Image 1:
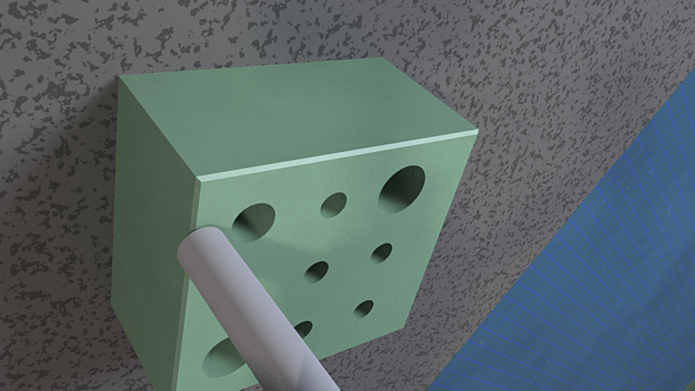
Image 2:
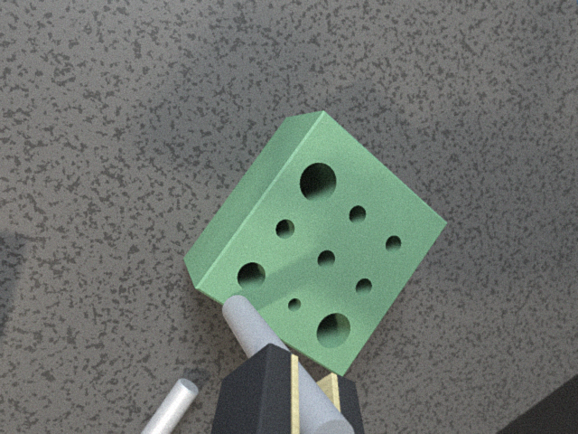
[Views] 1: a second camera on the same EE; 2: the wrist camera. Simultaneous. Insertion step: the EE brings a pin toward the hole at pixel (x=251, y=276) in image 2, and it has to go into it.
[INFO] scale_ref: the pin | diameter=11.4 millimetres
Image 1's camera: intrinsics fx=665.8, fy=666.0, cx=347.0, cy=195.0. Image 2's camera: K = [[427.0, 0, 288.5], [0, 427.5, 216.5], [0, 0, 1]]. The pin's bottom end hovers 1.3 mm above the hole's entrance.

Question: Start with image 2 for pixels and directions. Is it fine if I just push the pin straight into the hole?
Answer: Not yet. Tilt the pin's tail end 2 degrees to the left, pivoting on its tip. Move the pin 7 mm to the right and 12 mm toward the top of the picture. Then push it straight in.
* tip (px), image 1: [200, 247]
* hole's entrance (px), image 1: [253, 223]
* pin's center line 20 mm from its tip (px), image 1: [243, 308]
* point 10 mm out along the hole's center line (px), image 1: [274, 249]
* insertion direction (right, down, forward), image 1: [-0.56, -0.57, 0.61]
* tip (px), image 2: [236, 309]
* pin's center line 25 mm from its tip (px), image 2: [254, 334]
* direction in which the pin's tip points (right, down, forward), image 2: [-0.36, -0.15, 0.92]
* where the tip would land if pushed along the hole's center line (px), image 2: [235, 307]
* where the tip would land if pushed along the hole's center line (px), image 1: [198, 243]
